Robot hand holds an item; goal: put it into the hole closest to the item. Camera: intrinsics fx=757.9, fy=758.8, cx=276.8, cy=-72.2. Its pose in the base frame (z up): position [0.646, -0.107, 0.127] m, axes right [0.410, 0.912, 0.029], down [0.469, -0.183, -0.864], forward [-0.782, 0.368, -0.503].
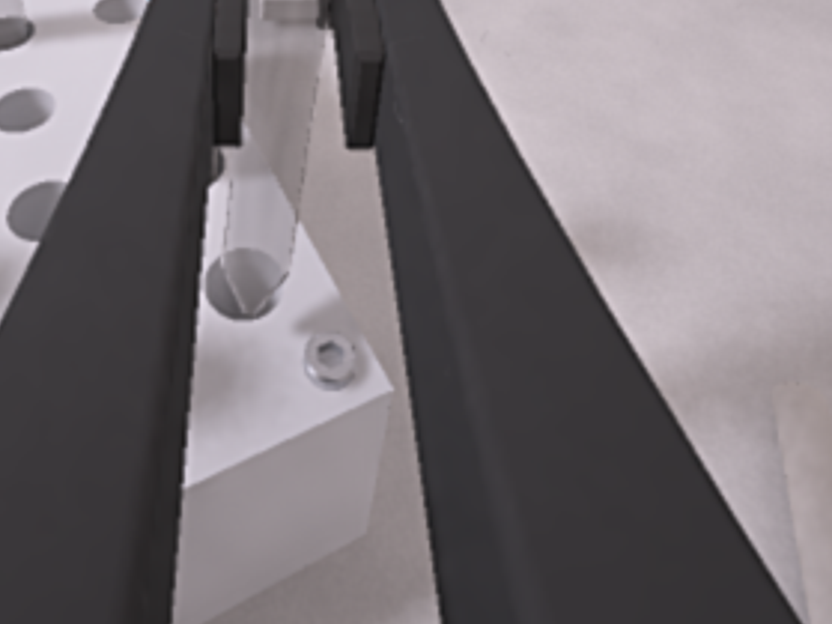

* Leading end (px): (250, 307)
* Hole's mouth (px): (244, 282)
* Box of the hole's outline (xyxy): [203, 247, 284, 321]
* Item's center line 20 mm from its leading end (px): (267, 175)
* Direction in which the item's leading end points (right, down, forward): [-0.11, 0.92, 0.38]
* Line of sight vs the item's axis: 41°
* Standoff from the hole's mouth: 0.006 m
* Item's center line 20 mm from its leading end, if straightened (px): (252, 192)
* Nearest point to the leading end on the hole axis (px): (244, 255)
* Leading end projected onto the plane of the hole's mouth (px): (249, 335)
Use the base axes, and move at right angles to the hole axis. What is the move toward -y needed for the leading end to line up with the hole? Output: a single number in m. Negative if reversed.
-0.002
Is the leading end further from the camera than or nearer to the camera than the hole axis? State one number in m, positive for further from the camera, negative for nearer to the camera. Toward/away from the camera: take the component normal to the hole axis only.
-0.007
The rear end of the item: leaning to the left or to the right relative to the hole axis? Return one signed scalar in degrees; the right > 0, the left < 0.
5
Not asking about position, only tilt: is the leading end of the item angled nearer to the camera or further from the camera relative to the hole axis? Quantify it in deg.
8° nearer
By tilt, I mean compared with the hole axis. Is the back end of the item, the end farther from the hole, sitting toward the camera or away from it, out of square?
Away from it
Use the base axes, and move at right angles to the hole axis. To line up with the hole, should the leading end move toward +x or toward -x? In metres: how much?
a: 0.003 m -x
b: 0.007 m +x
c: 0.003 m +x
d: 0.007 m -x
d
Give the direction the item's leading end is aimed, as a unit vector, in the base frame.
[0.09, -0.13, -0.99]
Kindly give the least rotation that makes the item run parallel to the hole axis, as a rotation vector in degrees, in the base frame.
[7, 5, 0]
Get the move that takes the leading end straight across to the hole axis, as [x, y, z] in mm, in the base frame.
[-6.9, 2.0, 0.0]
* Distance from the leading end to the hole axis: 0.007 m
